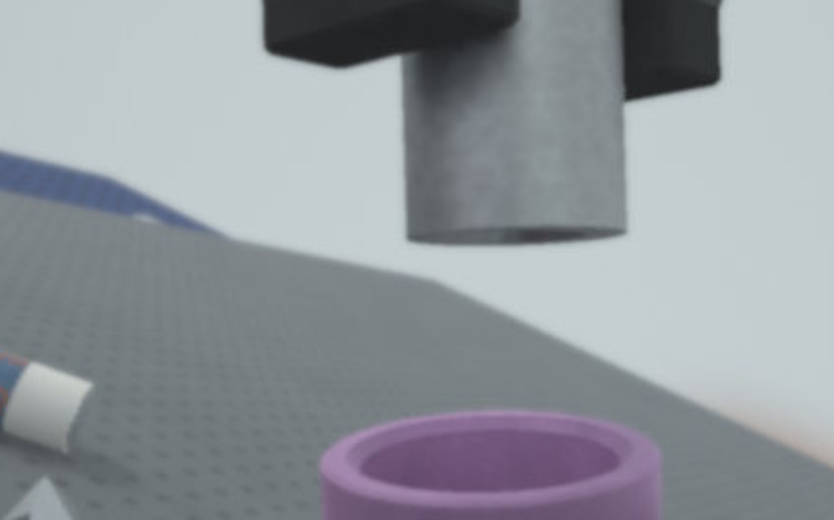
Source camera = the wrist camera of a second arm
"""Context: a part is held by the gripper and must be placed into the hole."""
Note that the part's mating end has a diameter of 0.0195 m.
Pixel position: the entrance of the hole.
(489, 449)

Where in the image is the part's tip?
(516, 237)

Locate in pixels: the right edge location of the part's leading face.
(627, 233)

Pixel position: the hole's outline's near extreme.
(488, 488)

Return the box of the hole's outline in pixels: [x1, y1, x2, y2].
[358, 417, 620, 488]

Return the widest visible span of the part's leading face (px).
222

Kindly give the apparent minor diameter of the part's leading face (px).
20

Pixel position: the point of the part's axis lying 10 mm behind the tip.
(513, 123)

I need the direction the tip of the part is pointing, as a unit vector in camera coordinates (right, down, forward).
[0.03, 1.00, -0.01]

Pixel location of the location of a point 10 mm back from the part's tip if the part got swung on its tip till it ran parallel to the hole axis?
(513, 121)

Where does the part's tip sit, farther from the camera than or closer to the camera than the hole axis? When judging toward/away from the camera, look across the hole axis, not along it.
farther

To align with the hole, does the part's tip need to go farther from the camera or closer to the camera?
closer

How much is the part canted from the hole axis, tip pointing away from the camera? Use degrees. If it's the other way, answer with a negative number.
-10

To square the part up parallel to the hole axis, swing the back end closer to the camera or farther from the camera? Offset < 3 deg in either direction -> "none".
closer

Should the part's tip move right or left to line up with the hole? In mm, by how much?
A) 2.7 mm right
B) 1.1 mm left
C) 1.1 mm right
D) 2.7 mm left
D
